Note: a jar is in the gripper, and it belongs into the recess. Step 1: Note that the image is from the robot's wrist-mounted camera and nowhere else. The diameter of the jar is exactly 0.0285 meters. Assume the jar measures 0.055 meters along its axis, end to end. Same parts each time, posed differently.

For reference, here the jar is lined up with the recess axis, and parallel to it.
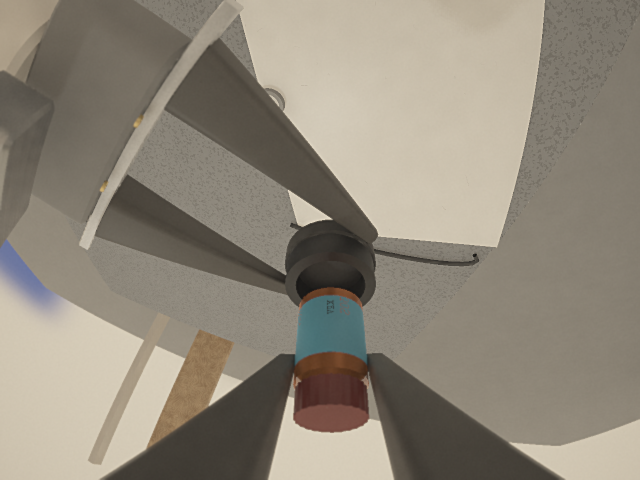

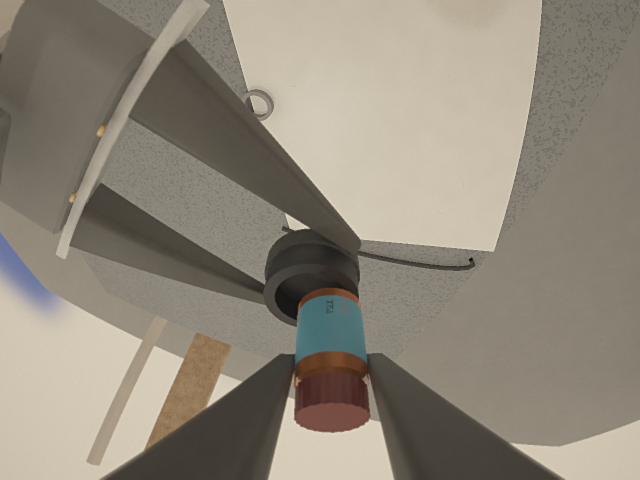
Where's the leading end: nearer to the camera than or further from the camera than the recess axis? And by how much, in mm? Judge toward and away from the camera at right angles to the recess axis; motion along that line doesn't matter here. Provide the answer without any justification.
1.9 mm further

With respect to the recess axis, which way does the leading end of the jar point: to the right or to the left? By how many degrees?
1° left

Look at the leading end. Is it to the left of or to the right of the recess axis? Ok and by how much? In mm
8.6 mm right

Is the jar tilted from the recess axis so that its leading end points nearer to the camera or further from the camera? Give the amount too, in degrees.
1° further

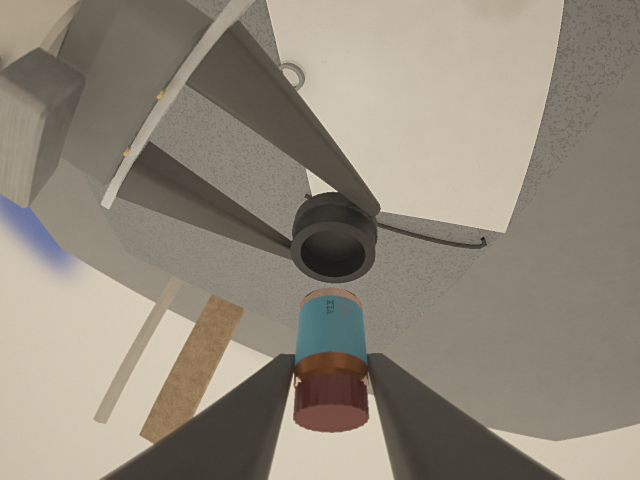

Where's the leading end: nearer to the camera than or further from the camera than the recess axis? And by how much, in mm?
2.1 mm further

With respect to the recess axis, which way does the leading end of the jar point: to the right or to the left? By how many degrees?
4° left

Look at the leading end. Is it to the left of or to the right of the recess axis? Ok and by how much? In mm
1.5 mm right

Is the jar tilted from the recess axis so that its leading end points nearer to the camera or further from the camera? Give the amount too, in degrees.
5° further
